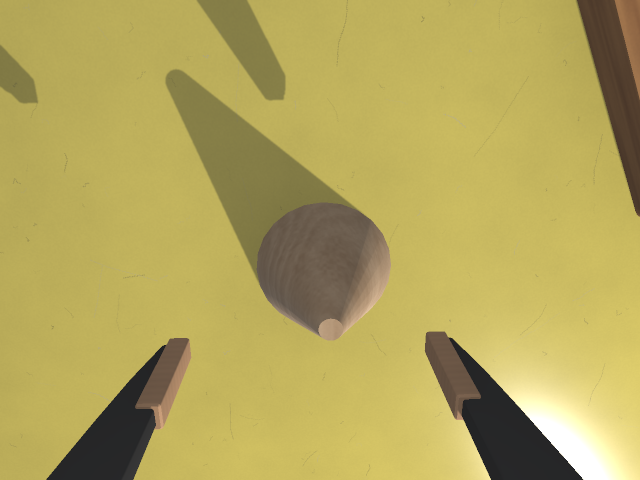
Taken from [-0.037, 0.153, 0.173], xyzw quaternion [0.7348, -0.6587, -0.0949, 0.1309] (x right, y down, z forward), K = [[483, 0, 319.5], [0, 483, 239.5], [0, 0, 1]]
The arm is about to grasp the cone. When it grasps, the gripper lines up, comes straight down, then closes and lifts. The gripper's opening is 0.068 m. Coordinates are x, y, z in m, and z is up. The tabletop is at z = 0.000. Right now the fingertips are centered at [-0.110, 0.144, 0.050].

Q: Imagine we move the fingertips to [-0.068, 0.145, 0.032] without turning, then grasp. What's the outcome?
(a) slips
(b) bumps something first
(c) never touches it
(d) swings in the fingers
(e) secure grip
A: c
